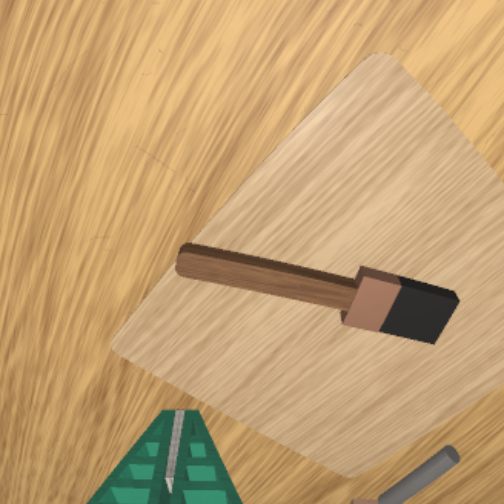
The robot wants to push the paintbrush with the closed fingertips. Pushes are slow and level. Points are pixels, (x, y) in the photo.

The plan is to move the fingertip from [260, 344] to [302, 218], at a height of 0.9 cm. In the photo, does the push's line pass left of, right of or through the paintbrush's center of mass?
Left of it

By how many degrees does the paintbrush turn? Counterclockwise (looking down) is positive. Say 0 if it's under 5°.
-35
